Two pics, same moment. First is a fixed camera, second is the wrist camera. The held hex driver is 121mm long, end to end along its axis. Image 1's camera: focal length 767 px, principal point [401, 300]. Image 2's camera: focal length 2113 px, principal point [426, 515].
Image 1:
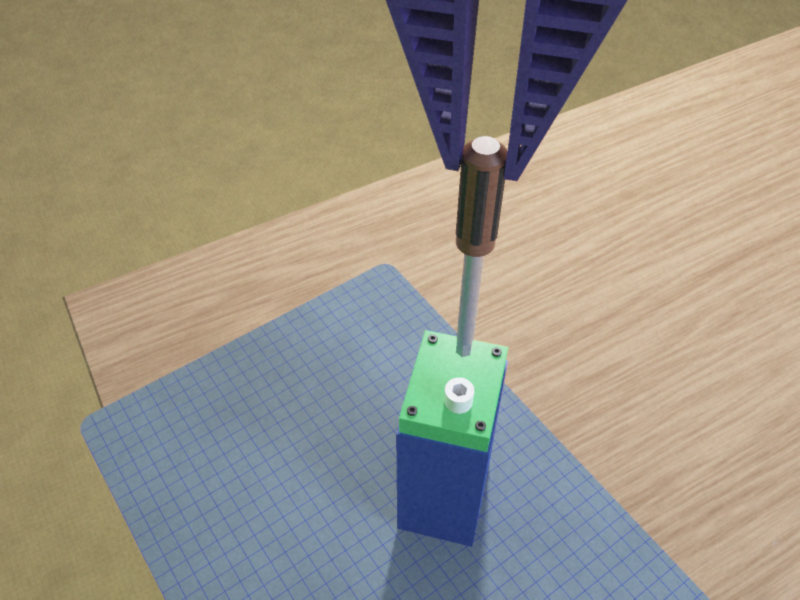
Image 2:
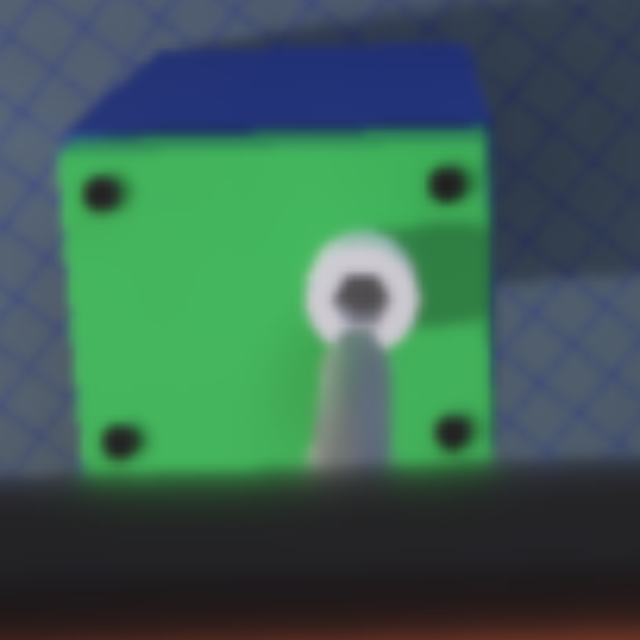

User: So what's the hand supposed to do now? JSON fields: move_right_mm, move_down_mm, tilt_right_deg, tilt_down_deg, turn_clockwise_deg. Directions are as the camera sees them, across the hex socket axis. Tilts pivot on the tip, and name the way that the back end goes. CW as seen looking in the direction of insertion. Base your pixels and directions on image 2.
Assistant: {"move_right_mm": 0.0, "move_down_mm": 0.0, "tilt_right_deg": 0, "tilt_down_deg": 0, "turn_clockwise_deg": 0}
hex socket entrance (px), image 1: [459, 389]
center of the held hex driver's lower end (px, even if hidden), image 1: [463, 351]
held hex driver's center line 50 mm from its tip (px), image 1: [471, 281]
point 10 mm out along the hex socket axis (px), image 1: [460, 378]
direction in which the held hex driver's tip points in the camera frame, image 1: [0.00, 0.63, 0.77]
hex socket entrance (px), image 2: [362, 300]
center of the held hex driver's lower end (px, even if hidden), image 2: [357, 357]
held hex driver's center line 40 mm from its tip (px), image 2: [351, 450]
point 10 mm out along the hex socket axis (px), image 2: [360, 316]
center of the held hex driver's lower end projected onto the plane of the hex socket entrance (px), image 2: [362, 300]
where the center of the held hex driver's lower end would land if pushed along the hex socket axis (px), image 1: [459, 389]
